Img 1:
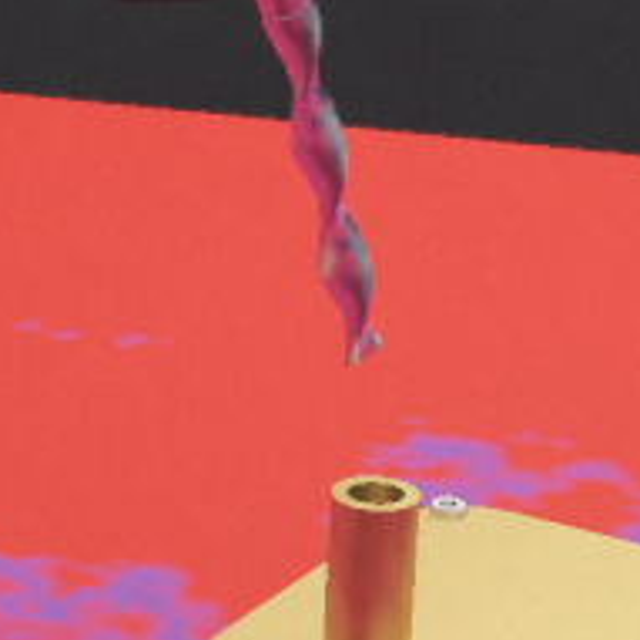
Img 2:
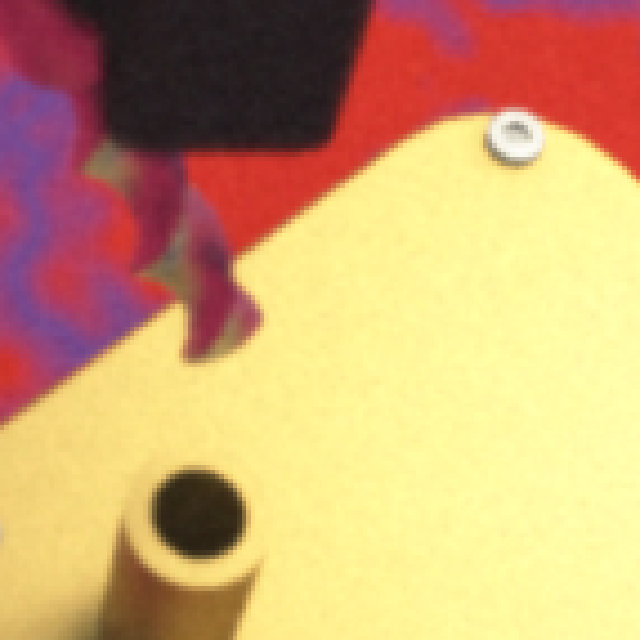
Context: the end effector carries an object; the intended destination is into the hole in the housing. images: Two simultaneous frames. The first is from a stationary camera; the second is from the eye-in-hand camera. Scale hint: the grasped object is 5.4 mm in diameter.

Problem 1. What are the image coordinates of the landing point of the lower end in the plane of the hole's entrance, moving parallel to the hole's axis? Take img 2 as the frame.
(198, 425)

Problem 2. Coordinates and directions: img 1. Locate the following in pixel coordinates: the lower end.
(362, 353)

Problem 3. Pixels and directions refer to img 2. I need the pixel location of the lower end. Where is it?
(221, 336)

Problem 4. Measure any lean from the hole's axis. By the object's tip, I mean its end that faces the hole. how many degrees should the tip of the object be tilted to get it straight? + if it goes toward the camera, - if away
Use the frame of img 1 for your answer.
+11°

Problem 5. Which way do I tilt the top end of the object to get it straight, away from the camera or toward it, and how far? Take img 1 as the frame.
Away from the camera, 11 degrees

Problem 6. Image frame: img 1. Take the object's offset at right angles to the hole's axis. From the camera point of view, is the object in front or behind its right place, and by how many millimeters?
Behind, 5.2 mm

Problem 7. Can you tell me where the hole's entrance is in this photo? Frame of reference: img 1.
(375, 493)

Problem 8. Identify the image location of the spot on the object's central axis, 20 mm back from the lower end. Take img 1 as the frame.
(324, 176)

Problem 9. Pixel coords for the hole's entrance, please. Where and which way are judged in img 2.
(198, 514)

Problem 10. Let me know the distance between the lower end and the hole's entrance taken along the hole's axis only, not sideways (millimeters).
12.8

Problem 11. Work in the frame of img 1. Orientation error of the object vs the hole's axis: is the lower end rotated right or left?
Right

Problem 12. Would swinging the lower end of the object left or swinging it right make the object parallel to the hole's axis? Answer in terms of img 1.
Left

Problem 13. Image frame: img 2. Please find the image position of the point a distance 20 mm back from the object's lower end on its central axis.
(150, 197)

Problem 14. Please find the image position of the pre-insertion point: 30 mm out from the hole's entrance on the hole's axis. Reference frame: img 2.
(261, 294)

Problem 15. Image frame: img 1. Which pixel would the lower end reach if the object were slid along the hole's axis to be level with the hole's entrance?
(355, 472)

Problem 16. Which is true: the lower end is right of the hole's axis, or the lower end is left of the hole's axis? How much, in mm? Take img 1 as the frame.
2.2 mm left

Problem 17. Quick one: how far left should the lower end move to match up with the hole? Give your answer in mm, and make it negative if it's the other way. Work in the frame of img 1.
-2.2

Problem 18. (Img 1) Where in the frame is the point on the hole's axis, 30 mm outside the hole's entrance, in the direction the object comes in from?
(393, 204)

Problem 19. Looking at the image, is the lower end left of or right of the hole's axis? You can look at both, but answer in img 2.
Left

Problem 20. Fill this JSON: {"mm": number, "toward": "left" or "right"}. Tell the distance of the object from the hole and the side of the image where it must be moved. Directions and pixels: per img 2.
{"mm": 1.4, "toward": "right"}
